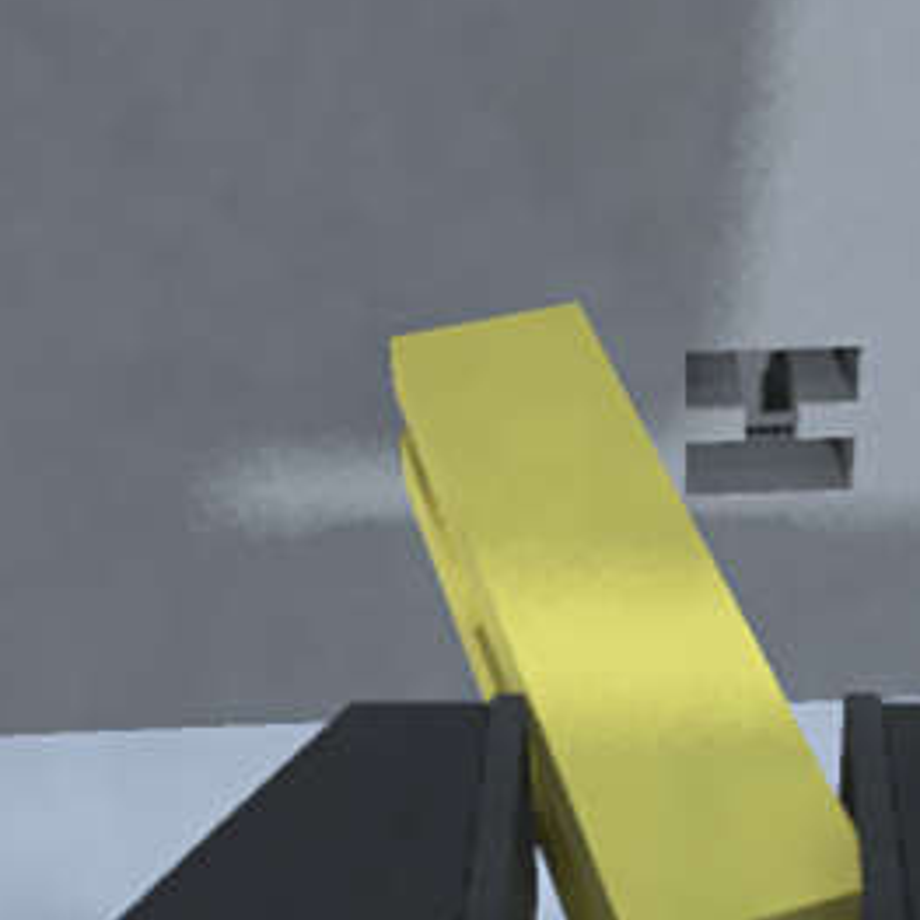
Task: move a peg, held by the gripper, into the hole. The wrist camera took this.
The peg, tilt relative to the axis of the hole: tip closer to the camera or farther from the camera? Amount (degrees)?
9° closer
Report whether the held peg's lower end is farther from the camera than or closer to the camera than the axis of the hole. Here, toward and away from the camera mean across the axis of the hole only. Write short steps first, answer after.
Tip at [489, 395], hole at [771, 424]
Gap along the axis ≈ 7.6 mm
Pushed straight in, it lands at [493, 305]
Its miss has a component of 139.4 px closer to the camera
Scale that way ≈ 18.78 px/mm
Offset = 139.4 / 18.78 = 7.4 mm
Answer: Closer
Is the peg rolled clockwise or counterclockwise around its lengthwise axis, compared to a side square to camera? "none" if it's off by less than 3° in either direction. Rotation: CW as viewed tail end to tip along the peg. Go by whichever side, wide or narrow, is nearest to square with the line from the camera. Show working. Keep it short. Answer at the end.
Across its tip, its midline runs from [397, 413] to [579, 377]
Square to the camera, that would run from [402, 432] to [575, 358]
So it's rolled about 16° clockwise
Answer: Clockwise
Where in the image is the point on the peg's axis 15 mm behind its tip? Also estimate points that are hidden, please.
[601, 648]
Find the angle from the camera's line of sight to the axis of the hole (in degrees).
33
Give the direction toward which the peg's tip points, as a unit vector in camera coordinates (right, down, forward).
[-0.34, -0.65, 0.68]
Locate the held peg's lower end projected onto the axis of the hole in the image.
[788, 518]
